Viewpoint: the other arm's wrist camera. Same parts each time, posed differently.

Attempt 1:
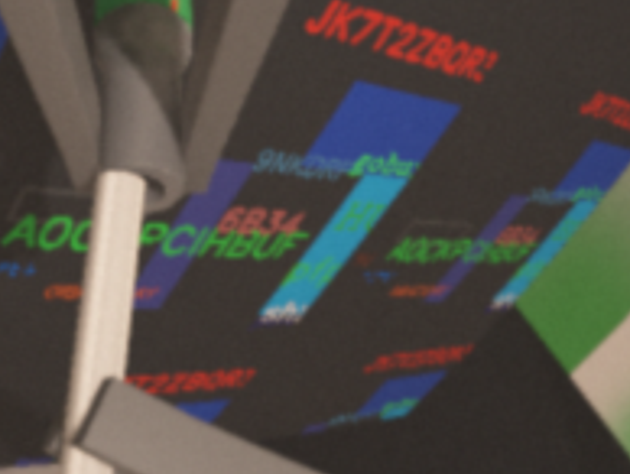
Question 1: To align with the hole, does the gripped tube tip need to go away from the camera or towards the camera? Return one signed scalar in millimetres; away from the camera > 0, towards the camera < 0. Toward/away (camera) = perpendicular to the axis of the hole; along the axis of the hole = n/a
+4
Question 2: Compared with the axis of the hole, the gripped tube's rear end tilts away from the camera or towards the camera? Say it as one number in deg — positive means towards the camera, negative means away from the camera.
-11

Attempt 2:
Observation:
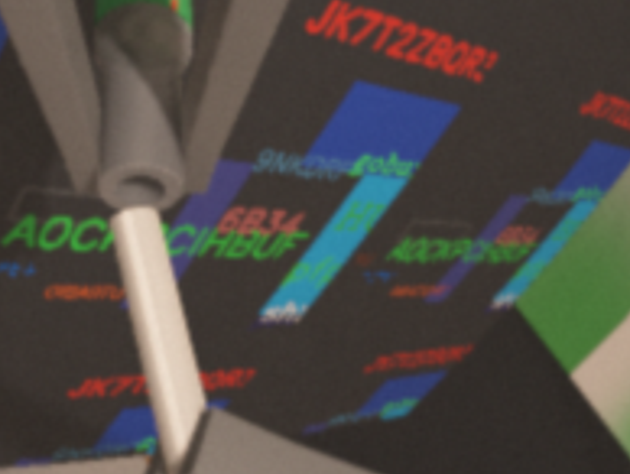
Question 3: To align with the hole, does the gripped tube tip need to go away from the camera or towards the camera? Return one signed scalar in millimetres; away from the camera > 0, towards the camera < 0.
+1
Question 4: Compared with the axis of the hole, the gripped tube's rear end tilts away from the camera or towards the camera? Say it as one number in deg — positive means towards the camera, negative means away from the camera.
-10

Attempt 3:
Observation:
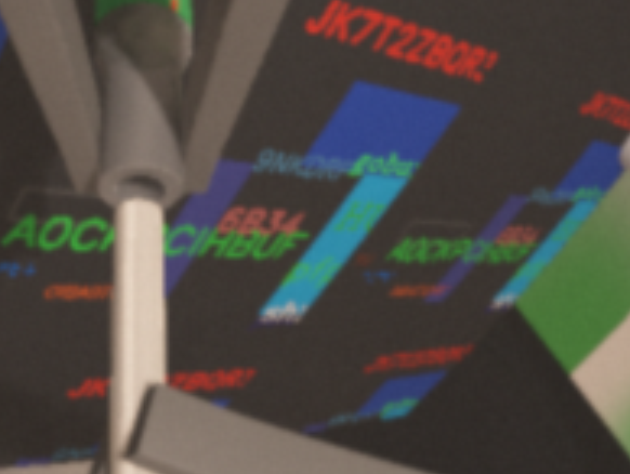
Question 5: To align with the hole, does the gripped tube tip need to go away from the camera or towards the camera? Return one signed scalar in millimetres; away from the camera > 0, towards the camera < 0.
0
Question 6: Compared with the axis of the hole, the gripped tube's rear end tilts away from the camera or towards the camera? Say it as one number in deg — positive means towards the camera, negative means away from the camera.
+2

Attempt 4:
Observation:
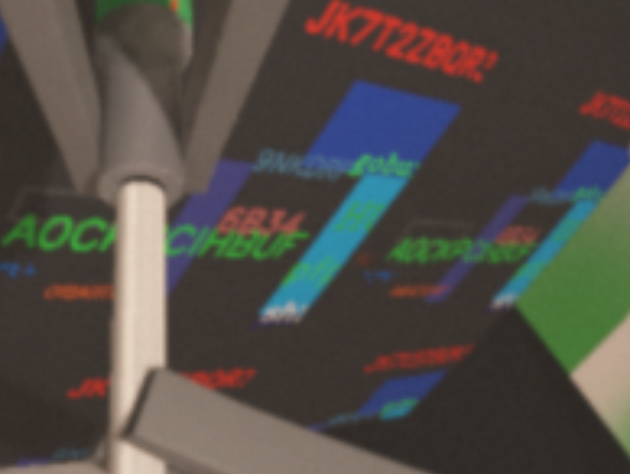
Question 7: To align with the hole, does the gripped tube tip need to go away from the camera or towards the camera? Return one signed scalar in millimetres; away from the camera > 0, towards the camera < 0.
0
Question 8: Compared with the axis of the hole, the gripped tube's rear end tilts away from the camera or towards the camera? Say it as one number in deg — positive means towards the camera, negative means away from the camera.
0

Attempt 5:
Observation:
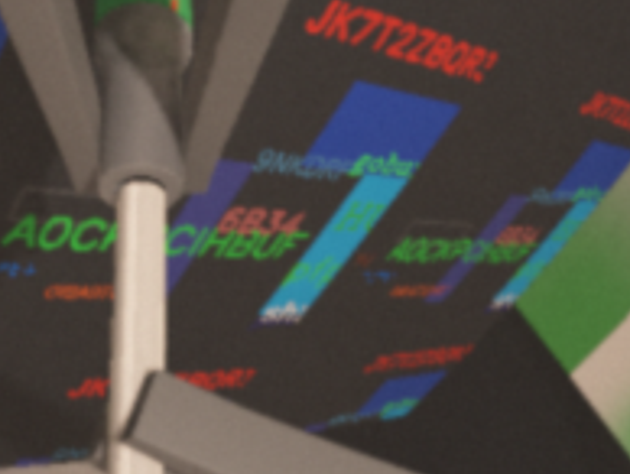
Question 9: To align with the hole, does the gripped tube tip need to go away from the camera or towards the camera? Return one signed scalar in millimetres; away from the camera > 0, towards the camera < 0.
0
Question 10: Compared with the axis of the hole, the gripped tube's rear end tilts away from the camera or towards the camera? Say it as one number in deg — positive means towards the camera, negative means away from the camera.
-1

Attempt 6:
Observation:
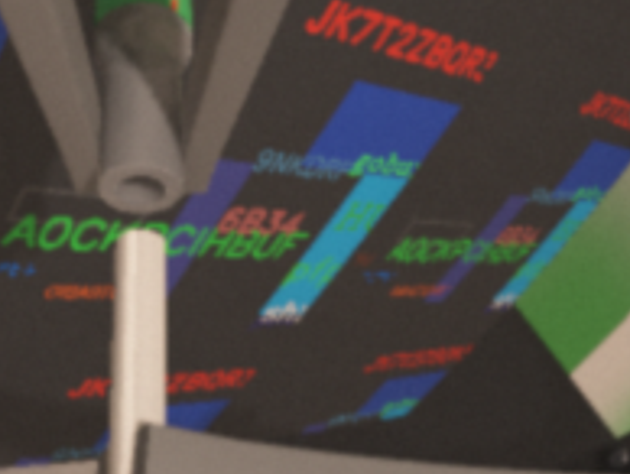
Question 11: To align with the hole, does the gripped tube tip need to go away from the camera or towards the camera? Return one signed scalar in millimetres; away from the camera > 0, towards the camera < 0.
0
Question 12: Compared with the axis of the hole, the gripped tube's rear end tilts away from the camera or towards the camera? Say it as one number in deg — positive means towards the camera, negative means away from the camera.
0

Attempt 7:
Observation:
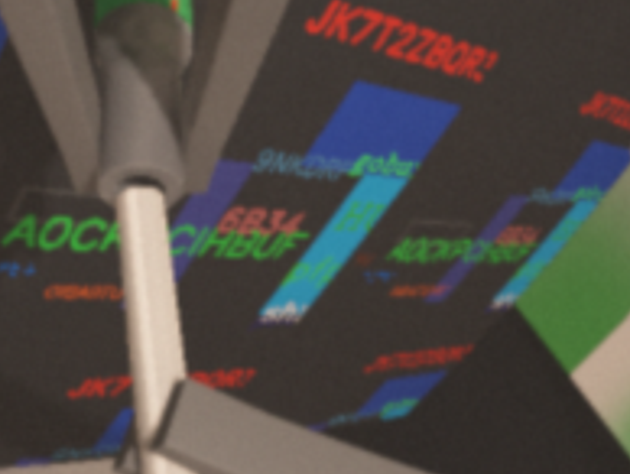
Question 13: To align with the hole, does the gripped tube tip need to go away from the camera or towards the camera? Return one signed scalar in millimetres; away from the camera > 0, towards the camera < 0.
+1
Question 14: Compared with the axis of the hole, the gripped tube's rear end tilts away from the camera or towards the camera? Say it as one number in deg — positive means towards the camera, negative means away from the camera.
-3

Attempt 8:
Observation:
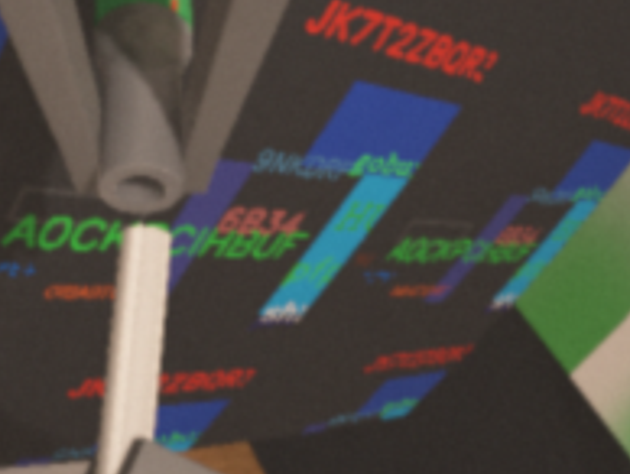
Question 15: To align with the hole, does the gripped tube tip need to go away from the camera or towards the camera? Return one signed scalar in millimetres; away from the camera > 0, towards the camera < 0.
+1
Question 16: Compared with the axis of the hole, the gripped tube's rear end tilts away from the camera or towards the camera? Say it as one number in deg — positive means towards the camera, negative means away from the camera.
-10
